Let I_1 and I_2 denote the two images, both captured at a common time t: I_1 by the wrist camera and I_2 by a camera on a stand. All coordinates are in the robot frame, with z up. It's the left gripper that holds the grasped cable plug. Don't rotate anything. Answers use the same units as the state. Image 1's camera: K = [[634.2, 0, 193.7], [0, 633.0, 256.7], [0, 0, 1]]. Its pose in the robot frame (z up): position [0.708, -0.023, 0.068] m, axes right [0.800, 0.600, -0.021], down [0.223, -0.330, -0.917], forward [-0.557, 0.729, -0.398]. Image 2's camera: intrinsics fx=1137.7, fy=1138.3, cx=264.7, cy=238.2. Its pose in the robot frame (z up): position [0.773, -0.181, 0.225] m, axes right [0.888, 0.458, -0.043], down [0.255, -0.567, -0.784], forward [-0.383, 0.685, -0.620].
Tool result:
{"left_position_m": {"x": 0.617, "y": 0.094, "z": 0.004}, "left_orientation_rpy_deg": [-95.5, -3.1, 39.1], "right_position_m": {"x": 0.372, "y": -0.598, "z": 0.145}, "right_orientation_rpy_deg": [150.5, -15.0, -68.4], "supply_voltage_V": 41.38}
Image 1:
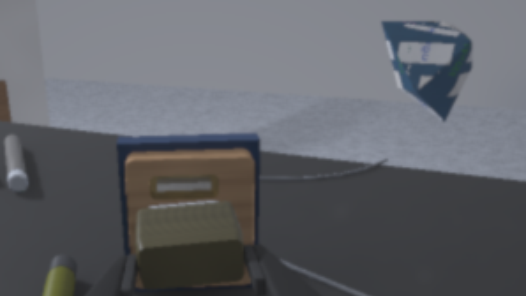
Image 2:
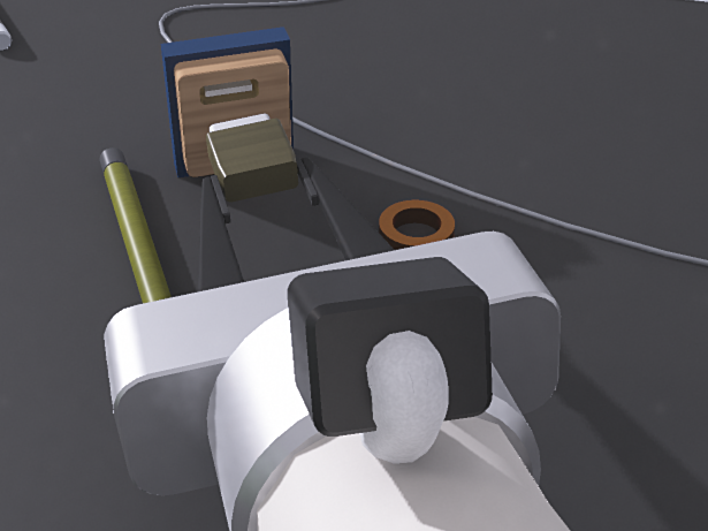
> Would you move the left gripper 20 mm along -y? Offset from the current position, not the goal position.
{"x": 0.000, "y": -0.020, "z": 0.000}

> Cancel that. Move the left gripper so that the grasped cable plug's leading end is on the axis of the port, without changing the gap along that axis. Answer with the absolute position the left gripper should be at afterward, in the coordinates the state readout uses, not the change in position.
{"x": 0.617, "y": 0.094, "z": 0.006}

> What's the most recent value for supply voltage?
41.38 V
